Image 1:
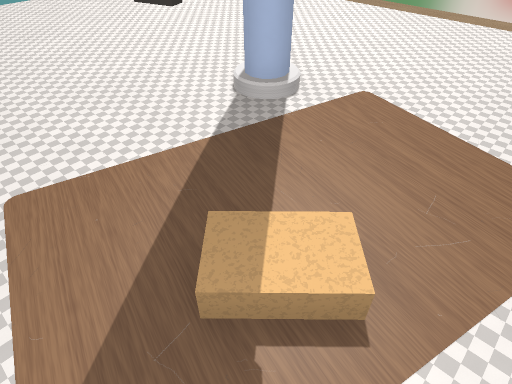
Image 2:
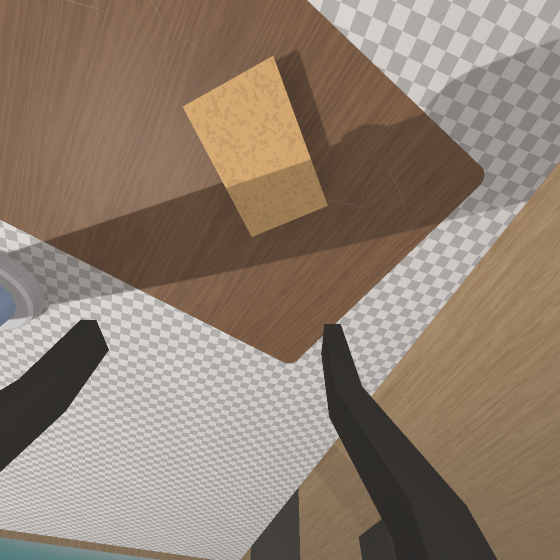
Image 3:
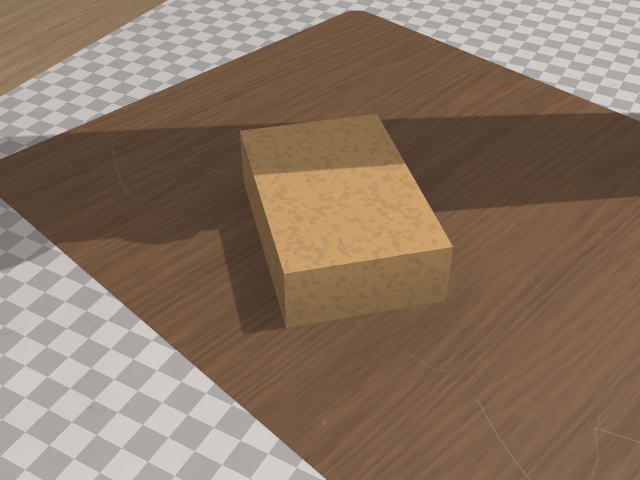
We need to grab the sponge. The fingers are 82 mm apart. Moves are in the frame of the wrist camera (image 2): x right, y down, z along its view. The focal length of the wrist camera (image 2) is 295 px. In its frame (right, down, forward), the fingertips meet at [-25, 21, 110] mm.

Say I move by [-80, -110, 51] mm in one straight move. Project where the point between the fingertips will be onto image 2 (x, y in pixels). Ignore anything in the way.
[86, 116]

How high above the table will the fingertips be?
73 mm

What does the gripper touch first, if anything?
Nothing
